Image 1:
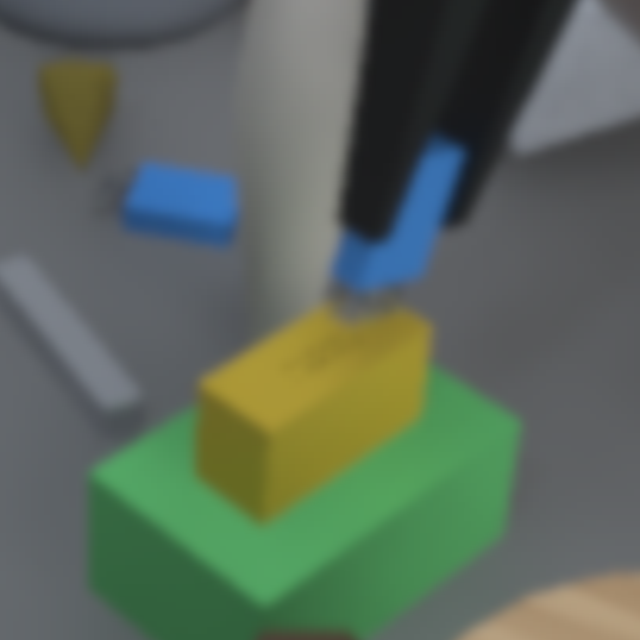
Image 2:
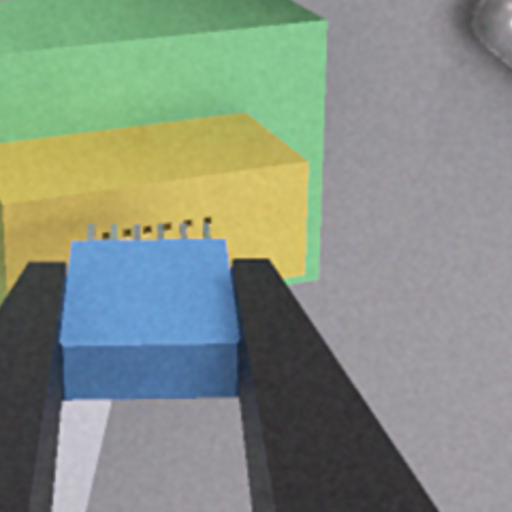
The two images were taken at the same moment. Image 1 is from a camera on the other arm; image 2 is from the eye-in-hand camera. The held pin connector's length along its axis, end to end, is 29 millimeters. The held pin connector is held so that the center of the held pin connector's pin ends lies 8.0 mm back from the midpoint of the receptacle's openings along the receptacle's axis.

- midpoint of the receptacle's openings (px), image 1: (321, 353)
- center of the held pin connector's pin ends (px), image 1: (362, 316)
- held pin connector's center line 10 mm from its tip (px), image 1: (381, 259)
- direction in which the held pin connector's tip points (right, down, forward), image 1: [-0.25, 0.91, 0.32]
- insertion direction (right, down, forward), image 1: [-0.02, 0.84, 0.54]
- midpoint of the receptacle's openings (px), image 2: (157, 238)
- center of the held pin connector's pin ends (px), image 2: (148, 237)
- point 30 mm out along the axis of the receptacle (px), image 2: (257, 357)
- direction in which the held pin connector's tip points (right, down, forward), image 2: [-0.03, -0.33, 0.95]
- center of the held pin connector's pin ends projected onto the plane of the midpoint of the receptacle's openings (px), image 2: (126, 210)
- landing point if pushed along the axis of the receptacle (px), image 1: (358, 355)
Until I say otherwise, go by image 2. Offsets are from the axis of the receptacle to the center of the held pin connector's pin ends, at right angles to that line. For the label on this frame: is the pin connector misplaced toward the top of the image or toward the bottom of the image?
Top
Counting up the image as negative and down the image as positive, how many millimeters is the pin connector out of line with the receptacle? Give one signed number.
-4 mm
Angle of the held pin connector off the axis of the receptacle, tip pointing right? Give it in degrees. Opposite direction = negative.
19
